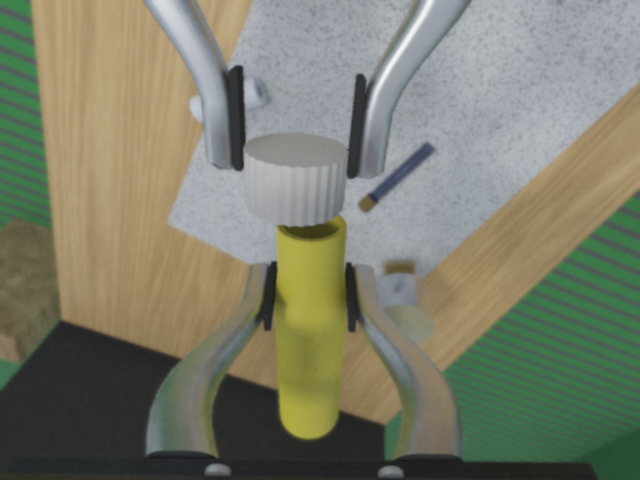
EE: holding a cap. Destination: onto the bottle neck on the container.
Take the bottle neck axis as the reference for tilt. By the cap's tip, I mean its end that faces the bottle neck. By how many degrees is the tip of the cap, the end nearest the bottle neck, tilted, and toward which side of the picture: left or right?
2° to the left
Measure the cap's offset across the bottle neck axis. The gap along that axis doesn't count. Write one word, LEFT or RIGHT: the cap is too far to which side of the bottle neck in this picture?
LEFT
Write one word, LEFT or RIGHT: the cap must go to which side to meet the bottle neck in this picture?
RIGHT
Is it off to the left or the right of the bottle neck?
left
